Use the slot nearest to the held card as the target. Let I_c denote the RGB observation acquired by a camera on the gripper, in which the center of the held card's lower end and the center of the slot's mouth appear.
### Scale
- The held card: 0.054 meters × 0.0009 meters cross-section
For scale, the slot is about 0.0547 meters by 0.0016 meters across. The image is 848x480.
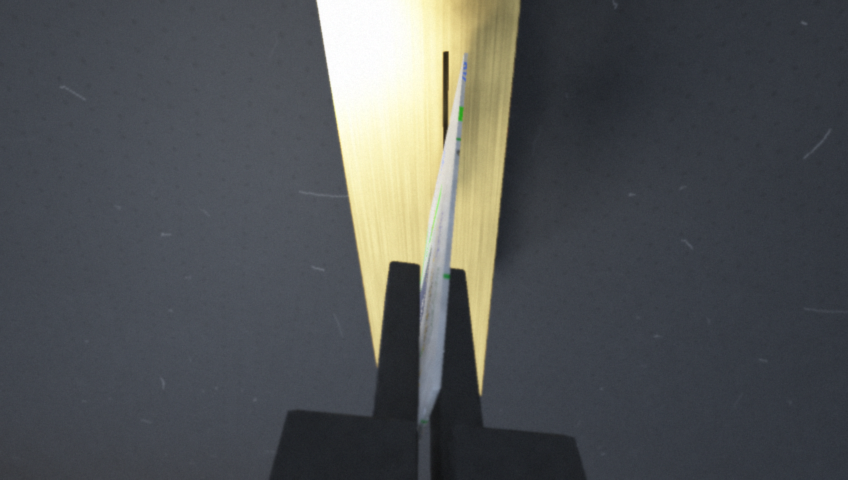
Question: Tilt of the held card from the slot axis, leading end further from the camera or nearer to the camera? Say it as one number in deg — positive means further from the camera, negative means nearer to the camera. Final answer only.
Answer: -4

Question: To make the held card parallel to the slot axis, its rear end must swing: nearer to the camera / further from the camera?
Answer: nearer

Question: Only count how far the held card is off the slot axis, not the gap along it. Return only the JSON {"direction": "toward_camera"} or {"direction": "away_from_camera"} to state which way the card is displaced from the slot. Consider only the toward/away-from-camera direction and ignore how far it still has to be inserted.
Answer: {"direction": "toward_camera"}

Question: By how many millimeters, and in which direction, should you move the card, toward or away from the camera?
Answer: 3.5 mm away from the camera

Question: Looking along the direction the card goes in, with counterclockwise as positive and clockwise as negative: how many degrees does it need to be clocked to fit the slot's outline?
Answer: 10°

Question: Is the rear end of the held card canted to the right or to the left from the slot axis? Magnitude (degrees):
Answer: left, 5°
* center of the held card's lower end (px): [446, 144]
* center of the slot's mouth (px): [445, 145]
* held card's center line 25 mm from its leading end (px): [439, 204]
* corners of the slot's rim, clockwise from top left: [442, 54], [449, 53], [447, 215], [442, 215]
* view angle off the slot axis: 31°
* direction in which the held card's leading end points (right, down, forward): [0.10, -0.72, 0.68]
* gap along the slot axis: 5.8 mm
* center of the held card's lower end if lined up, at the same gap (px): [445, 155]
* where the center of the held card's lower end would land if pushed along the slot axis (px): [445, 134]
